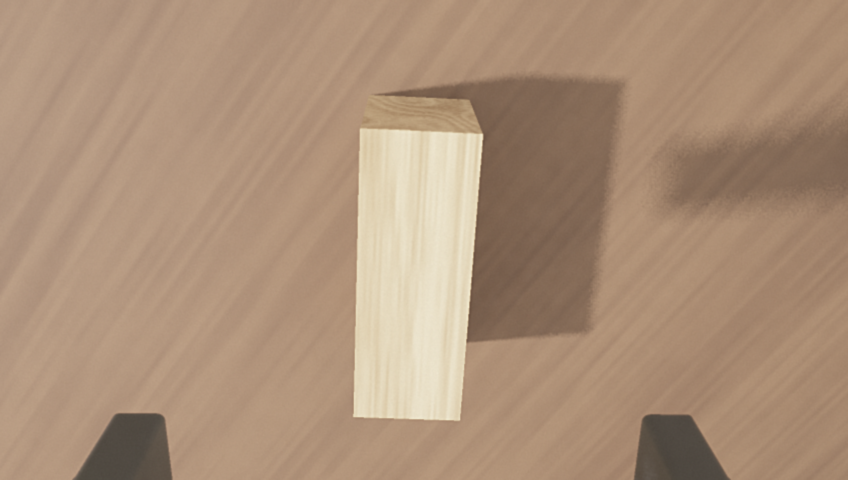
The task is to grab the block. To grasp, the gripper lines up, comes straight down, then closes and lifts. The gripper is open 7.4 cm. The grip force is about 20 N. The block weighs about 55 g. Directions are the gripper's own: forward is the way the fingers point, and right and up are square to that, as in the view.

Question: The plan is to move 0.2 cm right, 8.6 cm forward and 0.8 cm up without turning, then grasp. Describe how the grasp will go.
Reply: It's held firmly, and lifts cleanly.

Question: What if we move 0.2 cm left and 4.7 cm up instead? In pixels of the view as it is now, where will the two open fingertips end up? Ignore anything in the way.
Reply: (123, 181) and (659, 186)
